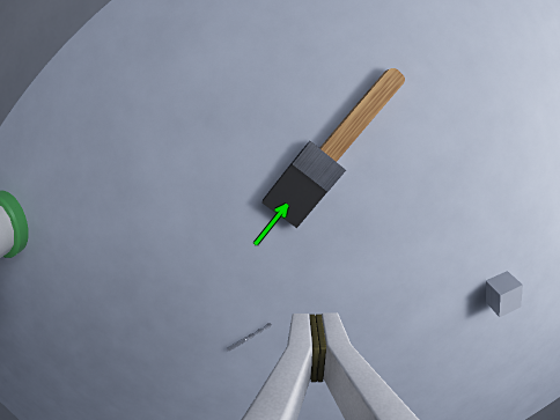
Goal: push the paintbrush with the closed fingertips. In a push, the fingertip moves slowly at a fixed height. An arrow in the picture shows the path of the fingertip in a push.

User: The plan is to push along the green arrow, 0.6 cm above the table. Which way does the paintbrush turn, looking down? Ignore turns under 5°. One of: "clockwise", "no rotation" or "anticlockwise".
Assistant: no rotation
